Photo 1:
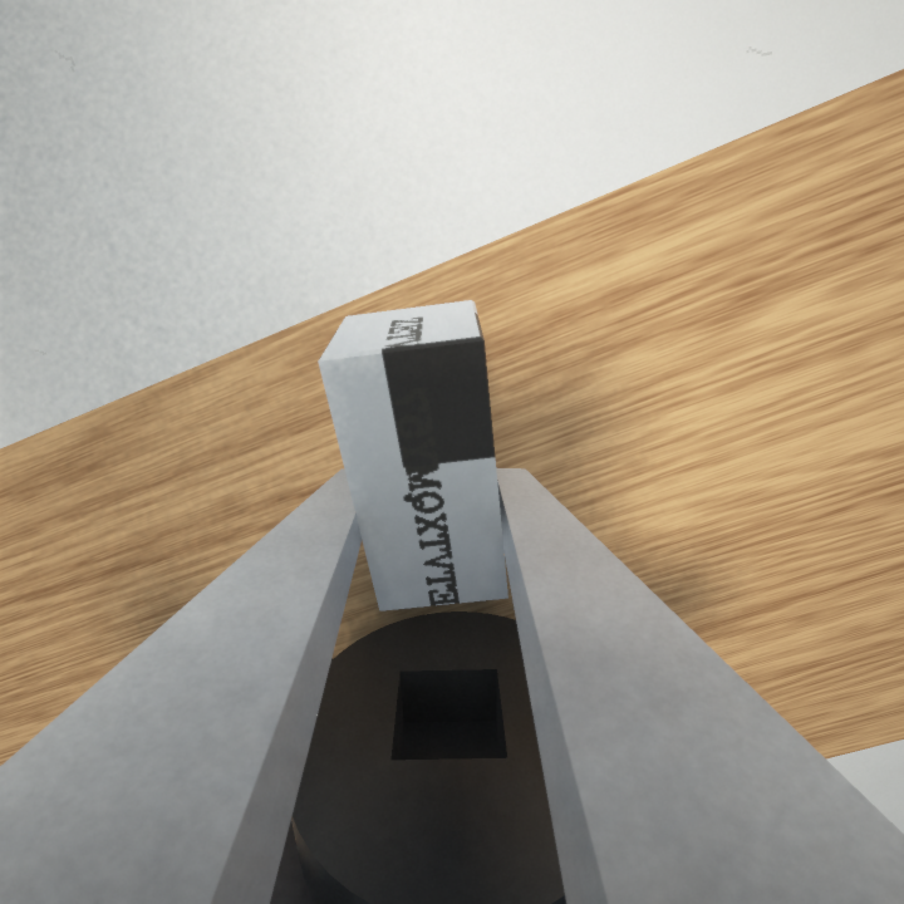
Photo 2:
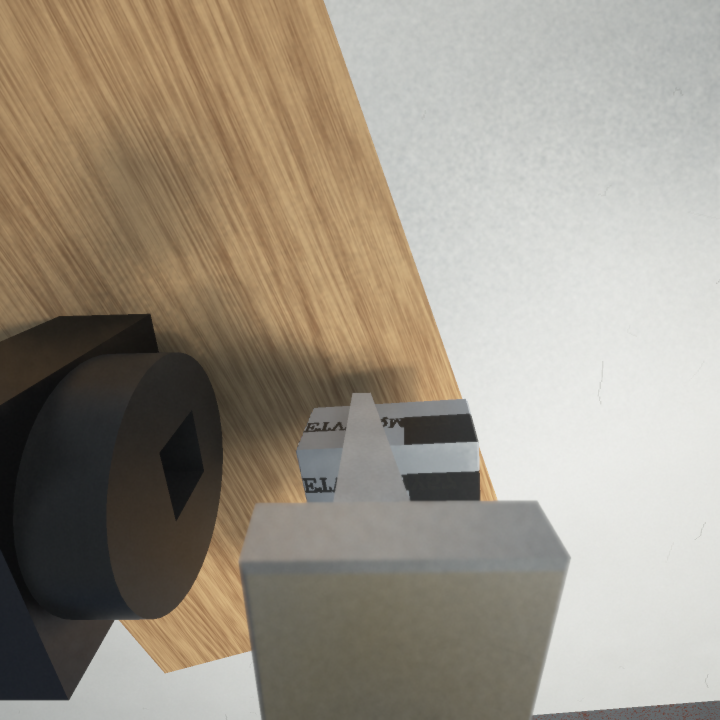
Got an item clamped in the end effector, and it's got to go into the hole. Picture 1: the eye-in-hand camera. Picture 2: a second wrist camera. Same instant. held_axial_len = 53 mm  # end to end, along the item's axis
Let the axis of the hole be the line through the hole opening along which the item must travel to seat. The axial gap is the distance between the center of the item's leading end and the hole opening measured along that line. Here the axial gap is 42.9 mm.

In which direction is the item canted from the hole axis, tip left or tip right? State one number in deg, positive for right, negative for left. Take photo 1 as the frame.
+6
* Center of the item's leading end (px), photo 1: (443,564)
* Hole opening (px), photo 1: (448,710)
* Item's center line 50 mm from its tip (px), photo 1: (407,341)
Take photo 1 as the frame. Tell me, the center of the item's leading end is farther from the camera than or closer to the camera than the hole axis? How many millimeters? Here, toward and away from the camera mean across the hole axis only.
Farther, 0.2 mm
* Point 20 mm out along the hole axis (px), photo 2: (243,462)
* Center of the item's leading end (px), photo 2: (311,460)
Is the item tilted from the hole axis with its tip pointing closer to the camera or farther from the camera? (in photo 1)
Farther
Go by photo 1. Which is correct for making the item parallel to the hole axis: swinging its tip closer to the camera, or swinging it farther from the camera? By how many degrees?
Closer, 6°
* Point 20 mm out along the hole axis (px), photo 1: (446,647)
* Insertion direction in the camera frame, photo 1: [0.03, 0.92, 0.38]
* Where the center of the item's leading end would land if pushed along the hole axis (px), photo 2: (184,462)
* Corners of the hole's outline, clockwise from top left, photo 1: (399,671), (497,669), (507,758), (391,760)
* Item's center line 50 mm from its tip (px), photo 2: (464,453)
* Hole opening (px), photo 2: (184,463)
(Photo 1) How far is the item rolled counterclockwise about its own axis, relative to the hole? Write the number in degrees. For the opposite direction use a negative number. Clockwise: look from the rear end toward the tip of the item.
0
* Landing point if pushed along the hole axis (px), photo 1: (448,709)
